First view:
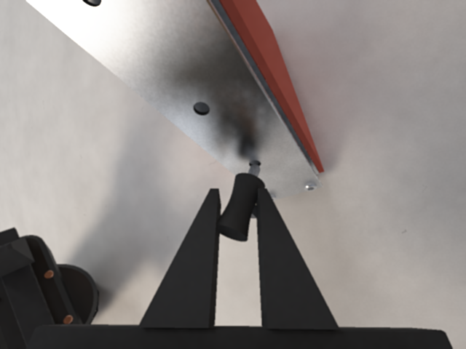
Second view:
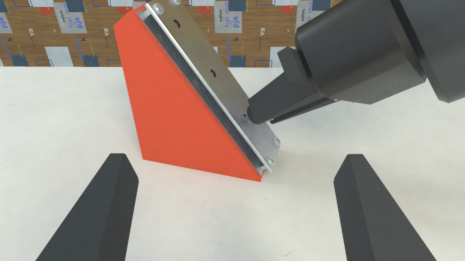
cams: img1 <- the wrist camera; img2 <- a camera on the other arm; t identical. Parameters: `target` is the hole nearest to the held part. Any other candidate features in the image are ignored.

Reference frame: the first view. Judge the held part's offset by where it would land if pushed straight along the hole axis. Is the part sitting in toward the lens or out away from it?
out

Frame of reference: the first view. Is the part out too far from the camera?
Yes

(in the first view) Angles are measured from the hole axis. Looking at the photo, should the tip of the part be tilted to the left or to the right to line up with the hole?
To the left.

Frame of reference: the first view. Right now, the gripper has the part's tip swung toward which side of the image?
Right

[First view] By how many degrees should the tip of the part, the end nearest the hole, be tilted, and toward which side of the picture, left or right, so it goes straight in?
20° to the left
